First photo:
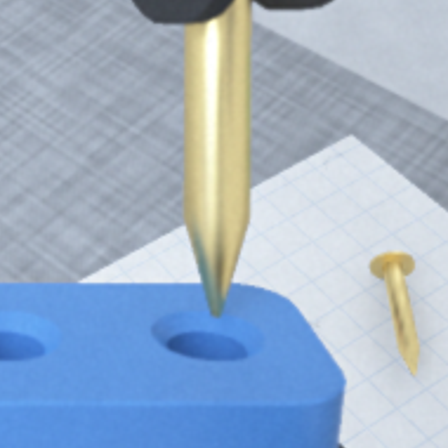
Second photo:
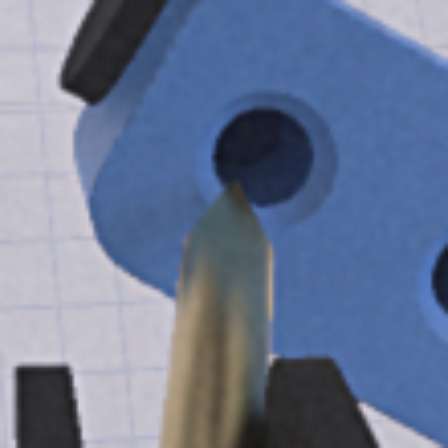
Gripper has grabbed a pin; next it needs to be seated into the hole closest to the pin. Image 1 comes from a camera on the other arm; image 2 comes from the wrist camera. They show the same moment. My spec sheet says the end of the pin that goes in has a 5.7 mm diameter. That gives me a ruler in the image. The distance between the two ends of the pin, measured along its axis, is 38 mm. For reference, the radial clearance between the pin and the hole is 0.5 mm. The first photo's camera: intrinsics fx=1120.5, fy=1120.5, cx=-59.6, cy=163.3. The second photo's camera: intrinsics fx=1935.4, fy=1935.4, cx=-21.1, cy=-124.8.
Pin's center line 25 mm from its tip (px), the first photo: (217, 27)
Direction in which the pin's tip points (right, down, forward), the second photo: [0.16, -0.36, 0.92]
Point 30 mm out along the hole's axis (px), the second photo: (363, 299)
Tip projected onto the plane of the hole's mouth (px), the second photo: (232, 184)

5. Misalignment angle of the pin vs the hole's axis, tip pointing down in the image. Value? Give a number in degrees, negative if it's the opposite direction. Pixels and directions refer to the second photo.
-17

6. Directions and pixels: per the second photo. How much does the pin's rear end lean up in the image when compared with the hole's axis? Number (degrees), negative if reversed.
-17
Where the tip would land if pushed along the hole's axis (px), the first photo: (215, 322)
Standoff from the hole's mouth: 0.5 mm
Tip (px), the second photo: (233, 186)

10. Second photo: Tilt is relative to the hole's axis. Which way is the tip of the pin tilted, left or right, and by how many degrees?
Right, 10 degrees

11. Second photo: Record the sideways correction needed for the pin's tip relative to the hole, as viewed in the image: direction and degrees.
Left, 10°
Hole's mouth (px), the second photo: (266, 162)

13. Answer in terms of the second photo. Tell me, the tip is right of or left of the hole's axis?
Left
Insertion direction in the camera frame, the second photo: [-0.02, -0.08, 1.00]

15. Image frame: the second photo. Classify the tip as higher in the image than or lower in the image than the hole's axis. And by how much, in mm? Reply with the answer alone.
Lower, 1.5 mm
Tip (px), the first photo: (216, 317)
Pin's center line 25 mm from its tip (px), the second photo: (214, 422)
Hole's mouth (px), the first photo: (207, 334)
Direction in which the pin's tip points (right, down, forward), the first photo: [-0.01, 1.00, -0.03]
